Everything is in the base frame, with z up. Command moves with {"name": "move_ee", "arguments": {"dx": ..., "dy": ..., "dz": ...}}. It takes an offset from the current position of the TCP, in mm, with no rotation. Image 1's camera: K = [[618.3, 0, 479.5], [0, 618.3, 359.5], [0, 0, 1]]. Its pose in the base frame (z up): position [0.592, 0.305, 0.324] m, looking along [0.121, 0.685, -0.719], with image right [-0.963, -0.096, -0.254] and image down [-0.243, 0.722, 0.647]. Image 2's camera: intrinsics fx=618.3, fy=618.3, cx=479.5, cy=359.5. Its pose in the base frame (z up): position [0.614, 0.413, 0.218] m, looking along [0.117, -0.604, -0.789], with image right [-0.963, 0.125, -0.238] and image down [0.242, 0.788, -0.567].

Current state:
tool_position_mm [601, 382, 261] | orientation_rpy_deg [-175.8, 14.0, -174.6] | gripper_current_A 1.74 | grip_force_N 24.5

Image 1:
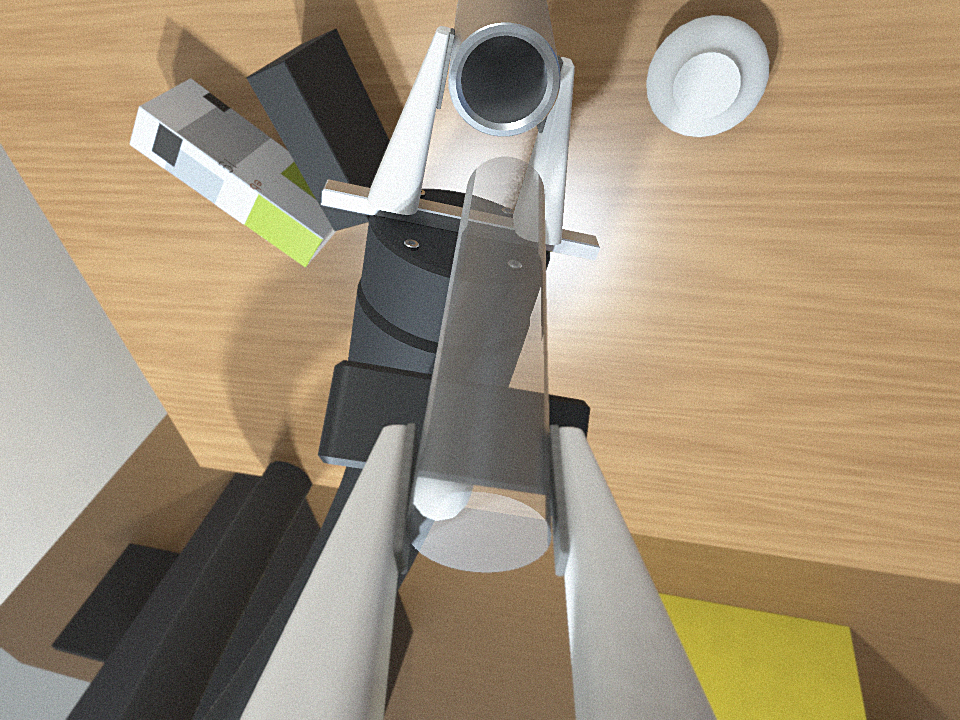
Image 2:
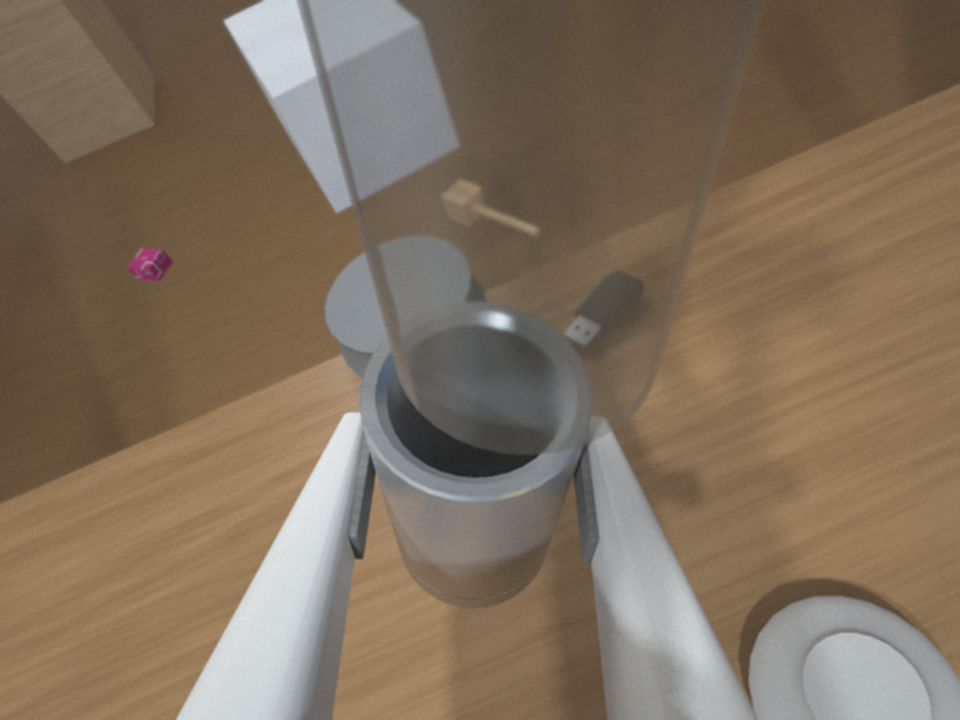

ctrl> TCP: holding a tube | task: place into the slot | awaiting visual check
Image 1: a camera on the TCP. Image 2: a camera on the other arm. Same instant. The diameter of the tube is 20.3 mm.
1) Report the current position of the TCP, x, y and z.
[601, 382, 261]
